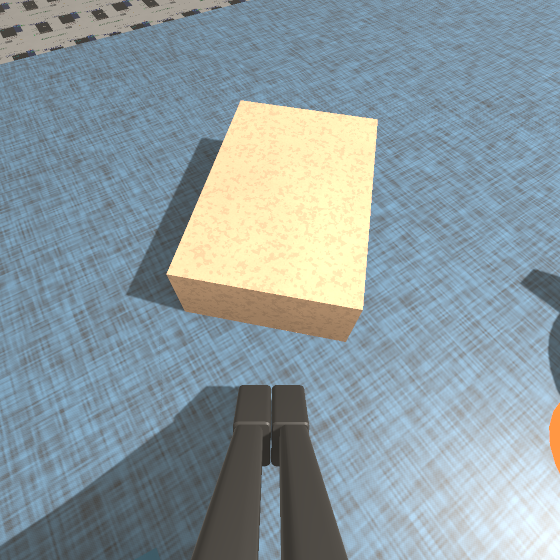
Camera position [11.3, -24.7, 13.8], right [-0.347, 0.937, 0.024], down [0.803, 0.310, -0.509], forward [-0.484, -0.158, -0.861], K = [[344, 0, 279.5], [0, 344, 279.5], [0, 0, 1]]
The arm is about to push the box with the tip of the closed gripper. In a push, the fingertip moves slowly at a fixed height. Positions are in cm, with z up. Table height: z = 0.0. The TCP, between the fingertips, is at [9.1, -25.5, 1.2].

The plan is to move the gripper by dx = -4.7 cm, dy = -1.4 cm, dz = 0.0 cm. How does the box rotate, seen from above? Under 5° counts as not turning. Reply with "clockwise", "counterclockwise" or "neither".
neither

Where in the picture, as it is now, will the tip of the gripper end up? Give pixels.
[280, 283]

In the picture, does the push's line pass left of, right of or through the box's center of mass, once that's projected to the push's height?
Through it

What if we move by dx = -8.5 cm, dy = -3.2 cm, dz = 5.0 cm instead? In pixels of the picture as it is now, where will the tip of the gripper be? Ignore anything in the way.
[273, 113]

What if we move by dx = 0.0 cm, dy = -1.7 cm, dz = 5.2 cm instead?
[203, 333]

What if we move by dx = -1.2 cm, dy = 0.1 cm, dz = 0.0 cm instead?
[285, 374]

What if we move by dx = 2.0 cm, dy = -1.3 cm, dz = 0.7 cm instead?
[209, 446]

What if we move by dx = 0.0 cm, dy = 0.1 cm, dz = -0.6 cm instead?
[274, 408]
